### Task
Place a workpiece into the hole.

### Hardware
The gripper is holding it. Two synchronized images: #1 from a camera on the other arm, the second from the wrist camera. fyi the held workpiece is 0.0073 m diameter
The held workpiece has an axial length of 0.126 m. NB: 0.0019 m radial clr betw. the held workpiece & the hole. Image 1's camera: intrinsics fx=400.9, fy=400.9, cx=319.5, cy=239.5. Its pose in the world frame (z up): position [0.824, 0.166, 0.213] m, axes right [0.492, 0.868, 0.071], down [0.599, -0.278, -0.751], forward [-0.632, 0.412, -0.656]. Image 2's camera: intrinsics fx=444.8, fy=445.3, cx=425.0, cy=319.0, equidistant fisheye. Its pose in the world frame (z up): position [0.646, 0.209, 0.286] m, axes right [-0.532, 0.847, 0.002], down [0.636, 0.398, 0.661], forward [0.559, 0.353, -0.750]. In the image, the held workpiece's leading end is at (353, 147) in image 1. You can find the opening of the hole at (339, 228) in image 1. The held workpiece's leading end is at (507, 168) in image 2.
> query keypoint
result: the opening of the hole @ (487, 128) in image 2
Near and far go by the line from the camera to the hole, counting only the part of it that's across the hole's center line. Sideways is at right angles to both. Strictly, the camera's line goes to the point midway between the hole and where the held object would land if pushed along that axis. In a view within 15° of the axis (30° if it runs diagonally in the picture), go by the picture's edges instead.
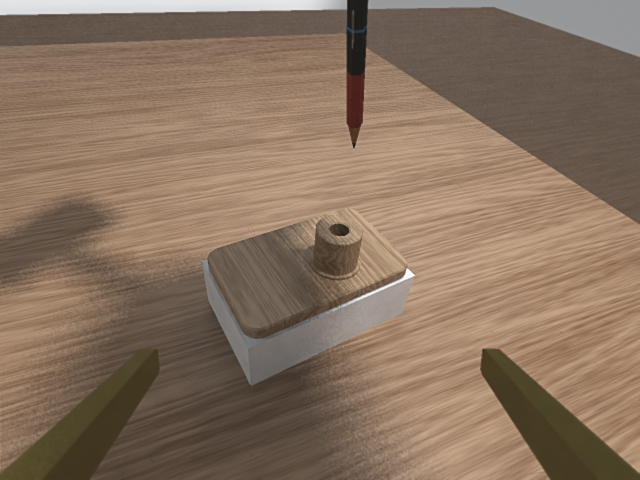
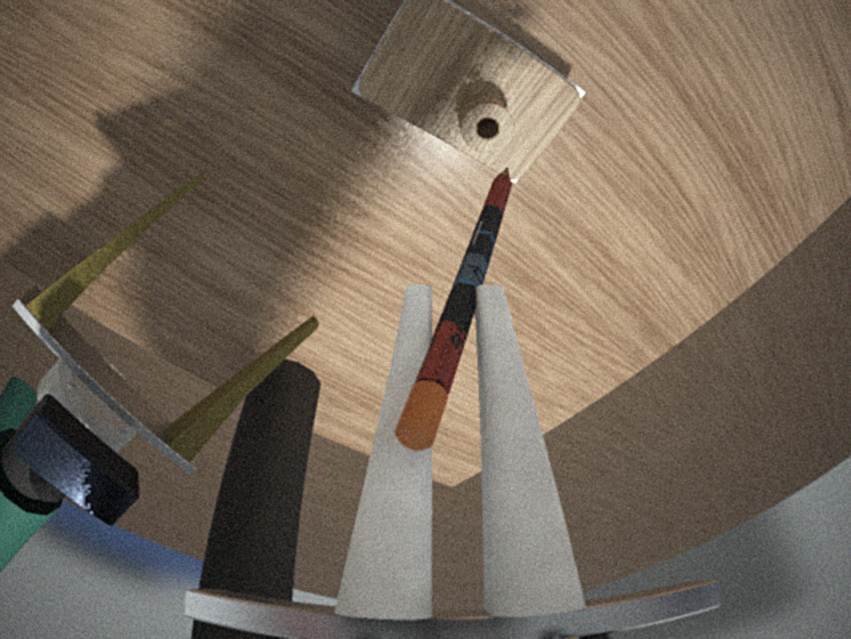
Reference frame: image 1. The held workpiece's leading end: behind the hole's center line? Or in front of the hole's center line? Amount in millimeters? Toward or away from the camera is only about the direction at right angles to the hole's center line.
Behind, 1 mm
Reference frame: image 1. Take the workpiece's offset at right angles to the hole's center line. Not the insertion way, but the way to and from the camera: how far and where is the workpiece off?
1 mm too far from the camera
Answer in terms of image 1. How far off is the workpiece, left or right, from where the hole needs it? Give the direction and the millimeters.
2 mm right
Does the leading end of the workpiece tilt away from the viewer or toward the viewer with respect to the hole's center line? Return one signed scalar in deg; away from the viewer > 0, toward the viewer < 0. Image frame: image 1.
15
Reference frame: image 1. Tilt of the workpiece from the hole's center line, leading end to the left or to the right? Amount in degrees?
Right, 5°
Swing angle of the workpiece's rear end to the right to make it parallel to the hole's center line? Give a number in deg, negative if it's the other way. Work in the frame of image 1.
5
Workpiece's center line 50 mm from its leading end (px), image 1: (356, 47)
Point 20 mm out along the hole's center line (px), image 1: (343, 199)
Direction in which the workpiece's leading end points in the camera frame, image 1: [0.05, 0.56, 0.82]
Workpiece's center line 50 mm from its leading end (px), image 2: (487, 228)
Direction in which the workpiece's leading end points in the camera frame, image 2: [0.27, -0.65, 0.71]
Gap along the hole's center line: 50 mm
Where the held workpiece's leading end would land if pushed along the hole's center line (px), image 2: (490, 131)
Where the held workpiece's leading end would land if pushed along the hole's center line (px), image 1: (342, 228)
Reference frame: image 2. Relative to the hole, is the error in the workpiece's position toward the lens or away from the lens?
Away from the lens
